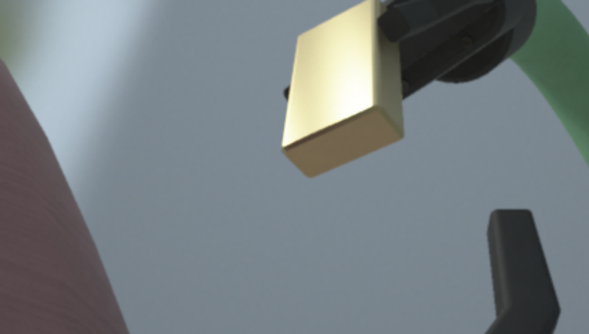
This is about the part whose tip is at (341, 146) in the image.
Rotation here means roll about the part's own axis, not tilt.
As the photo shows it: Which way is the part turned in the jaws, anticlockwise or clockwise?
Clockwise

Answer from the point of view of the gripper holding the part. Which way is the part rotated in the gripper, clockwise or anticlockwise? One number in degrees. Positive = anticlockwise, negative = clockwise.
11

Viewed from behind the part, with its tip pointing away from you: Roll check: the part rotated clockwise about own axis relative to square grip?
No
